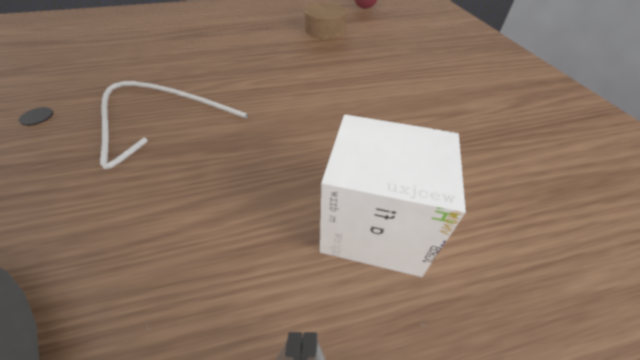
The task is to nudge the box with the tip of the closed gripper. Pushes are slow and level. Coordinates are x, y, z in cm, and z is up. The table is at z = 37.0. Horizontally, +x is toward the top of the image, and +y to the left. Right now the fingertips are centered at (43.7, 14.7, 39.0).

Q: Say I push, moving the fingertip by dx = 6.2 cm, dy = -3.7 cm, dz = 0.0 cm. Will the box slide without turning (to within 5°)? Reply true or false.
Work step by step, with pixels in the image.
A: The push goes from (302, 345) to (370, 224).
In the image, it goes mostly up.
The center of mass is at (384, 197). Projected to the push's height, it's at (380, 209).
The push's line passes through the center of mass.
Pushing up, through the center of mass, slides it with almost no turn.
Answer: true

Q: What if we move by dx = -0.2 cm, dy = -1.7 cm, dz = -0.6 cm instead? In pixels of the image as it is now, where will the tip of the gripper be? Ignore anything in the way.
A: (341, 353)
